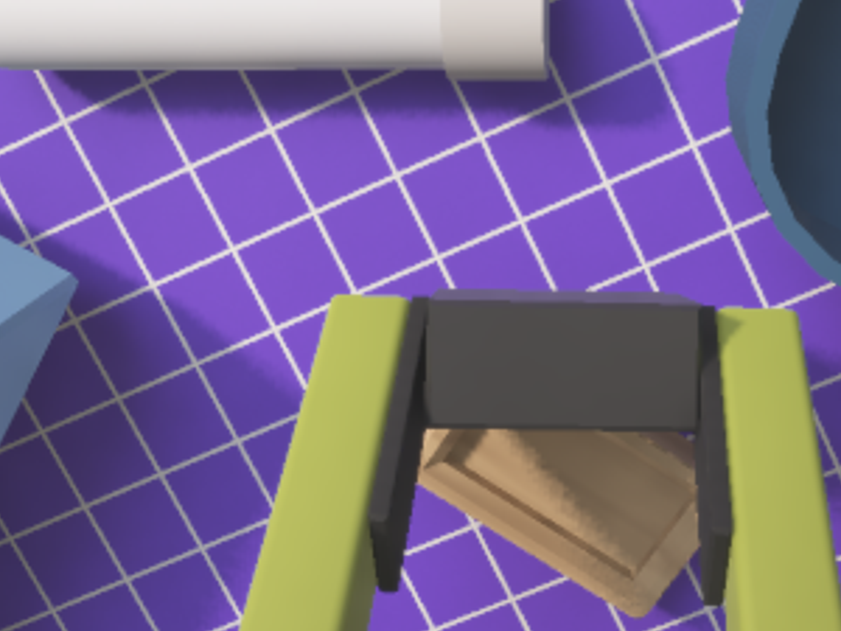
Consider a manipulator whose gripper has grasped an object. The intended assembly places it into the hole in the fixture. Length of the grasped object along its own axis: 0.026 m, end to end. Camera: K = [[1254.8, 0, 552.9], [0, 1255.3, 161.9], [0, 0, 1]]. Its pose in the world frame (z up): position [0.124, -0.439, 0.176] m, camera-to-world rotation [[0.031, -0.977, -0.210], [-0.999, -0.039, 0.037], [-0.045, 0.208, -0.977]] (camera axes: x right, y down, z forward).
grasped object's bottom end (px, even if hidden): (556, 344)
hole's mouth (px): (568, 485)
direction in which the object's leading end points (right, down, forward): [-0.04, 0.05, 1.00]
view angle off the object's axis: 6.0 deg
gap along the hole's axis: 6 mm
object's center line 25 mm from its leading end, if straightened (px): (547, 420)
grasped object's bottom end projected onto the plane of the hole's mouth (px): (558, 330)
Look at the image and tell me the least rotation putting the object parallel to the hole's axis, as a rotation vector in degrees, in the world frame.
[-4, -15, 0]
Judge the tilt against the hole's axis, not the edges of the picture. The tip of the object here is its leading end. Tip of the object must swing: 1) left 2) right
2
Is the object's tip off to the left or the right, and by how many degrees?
The left, 3.3°
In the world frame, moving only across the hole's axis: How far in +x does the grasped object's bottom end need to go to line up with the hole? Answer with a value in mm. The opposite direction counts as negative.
-23
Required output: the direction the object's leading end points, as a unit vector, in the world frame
[-0.26, 0.07, -0.96]
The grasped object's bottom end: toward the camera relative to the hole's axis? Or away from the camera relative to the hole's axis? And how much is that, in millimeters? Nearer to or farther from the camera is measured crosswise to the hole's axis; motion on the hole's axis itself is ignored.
toward, 23 mm
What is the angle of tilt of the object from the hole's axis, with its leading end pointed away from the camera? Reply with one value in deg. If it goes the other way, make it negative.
15.1
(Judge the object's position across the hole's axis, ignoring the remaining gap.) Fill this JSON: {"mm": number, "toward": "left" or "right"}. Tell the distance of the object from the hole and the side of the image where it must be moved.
{"mm": 4, "toward": "right"}
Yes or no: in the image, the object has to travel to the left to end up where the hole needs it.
No
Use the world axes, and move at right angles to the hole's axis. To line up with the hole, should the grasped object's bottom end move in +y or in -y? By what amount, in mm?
-y, 2 mm
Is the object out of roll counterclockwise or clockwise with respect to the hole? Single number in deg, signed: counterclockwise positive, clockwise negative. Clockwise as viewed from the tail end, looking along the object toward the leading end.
32.3
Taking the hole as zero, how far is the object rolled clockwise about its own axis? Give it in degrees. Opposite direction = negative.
-32.3
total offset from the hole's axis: 24 mm
